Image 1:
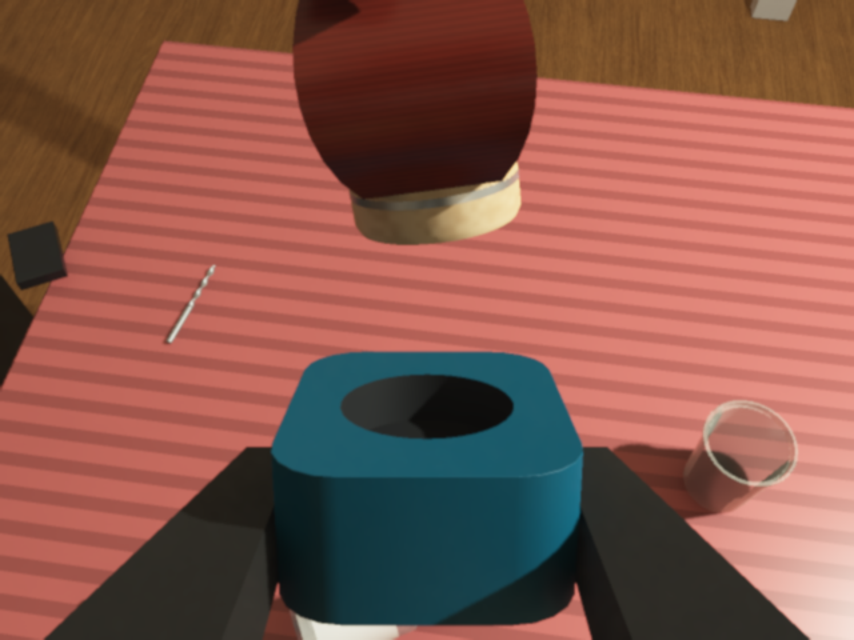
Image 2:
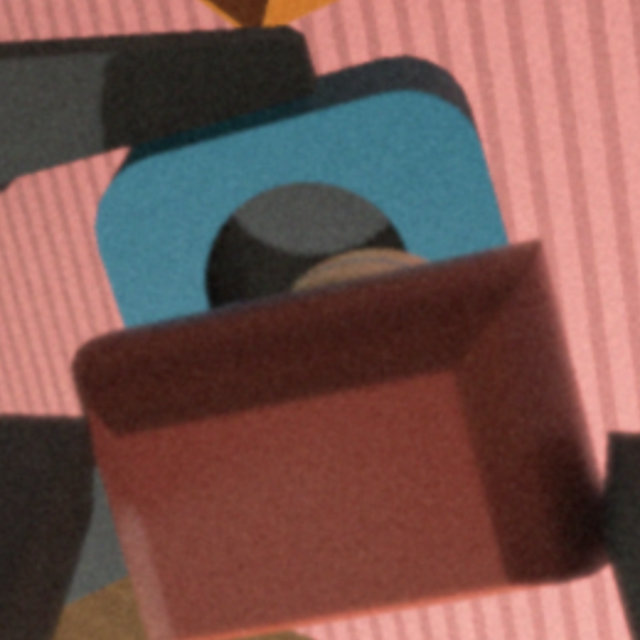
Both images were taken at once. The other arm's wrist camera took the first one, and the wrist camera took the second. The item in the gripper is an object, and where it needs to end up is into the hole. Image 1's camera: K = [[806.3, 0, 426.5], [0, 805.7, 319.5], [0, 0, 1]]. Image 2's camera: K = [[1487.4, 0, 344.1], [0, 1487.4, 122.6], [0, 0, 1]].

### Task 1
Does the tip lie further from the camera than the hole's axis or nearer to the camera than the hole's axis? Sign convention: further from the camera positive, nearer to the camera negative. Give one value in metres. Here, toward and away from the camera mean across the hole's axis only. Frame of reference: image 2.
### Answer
-0.0009
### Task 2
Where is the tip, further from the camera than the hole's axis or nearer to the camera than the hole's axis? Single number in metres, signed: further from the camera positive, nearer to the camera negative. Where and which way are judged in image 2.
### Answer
-0.0009
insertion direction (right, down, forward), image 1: [0.00, 0.96, 0.27]
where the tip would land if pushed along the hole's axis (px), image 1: (437, 382)
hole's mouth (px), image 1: (427, 403)
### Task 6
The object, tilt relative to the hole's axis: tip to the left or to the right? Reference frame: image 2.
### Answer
right
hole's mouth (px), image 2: (308, 282)
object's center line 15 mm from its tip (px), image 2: (351, 427)
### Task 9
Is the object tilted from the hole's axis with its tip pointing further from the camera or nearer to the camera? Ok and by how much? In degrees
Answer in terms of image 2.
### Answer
5° further
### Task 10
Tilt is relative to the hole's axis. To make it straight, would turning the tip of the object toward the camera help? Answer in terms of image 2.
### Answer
Yes
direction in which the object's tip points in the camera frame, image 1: [0.13, 0.91, 0.40]
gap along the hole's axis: 0.0201 m
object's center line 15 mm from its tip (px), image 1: (420, 85)
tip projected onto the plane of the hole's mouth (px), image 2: (381, 276)
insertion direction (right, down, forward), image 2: [0.02, -0.25, 0.97]
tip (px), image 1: (438, 218)
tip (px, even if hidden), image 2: (384, 361)
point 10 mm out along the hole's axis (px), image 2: (304, 321)
